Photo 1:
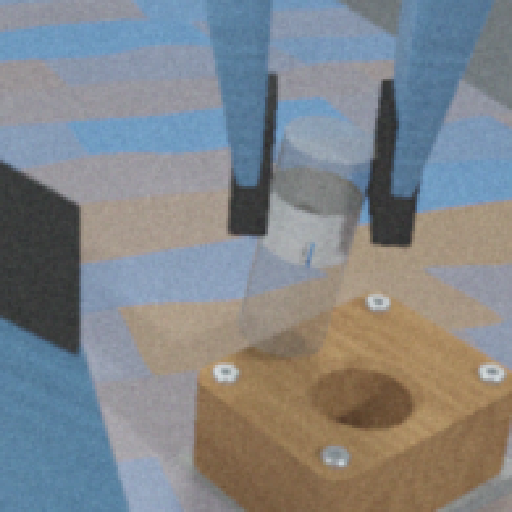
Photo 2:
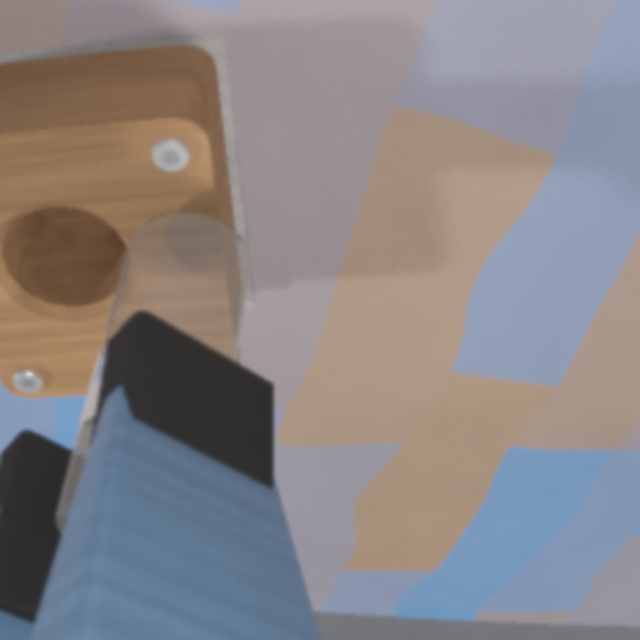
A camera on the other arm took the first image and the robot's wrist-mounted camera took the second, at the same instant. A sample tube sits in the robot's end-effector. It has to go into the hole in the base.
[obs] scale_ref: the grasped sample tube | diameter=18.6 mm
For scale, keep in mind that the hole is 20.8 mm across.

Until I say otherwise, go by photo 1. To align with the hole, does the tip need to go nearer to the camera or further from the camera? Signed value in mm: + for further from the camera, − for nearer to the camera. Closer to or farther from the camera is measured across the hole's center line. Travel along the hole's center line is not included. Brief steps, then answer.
Photo 1: tip at (280, 333), hole at (363, 392)
Photo 2: tip at (191, 253), hole at (63, 265)
Let g be the gap along the axis, d the offset away from photo 1's camera, and s the offset to the right in photo 1
s ≈ -18.3 mm
In photo 1 it looks 9.6 mm out along the axis: 0.8 g + 0.6 d + 0.02 s = 9.6
In photo 2 it looks 18.1 mm across the axis (right is positive): 0.91 d - 0.42 s = 18.1
Solving: g = 3.9 mm, d = 11.4 mm
=> -11.4
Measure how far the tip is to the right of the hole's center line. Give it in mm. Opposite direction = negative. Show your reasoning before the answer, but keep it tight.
Tip at (280, 333), hole at (363, 392)
Gap along the axis ≈ 3.9 mm
Pushed straight in, it lands at (278, 348)
Its miss has a component of 88.8 px to the left
Scale that way ≈ 4.85 px/mm
Offset = 88.8 / 4.85 = 18.3 mm
=> -18.3
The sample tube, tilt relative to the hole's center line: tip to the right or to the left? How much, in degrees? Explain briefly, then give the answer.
Tip at (280, 333)
30 mm back along its center line: (311, 216)
If it were straight, that would be at (290, 212)
The difference has a component of 20.8 px to the right
At about 5.03 px/mm, that's 20.8 / 5.03 = 4.1 mm
Its back end leans asin(4.1 / 30) = 8° that way, so its tip points to the left
=> 8° left
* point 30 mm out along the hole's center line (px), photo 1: (379, 269)
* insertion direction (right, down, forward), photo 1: [0.01, 0.86, 0.52]
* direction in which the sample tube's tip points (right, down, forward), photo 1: [-0.12, 0.83, 0.54]
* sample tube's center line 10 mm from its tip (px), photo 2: (180, 302)
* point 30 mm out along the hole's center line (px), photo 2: (30, 405)
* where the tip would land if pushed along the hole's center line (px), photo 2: (192, 237)
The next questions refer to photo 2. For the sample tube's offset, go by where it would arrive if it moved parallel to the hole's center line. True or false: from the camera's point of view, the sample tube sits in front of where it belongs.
True
